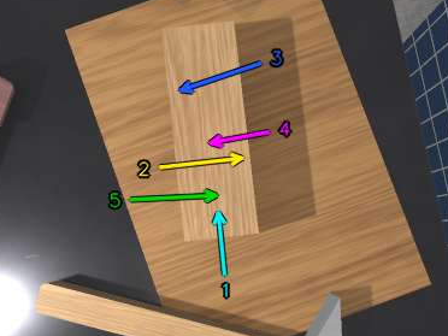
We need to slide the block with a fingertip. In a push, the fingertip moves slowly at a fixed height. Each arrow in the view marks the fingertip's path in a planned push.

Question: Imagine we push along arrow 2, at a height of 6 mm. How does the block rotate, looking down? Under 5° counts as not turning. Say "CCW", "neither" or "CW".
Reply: CCW
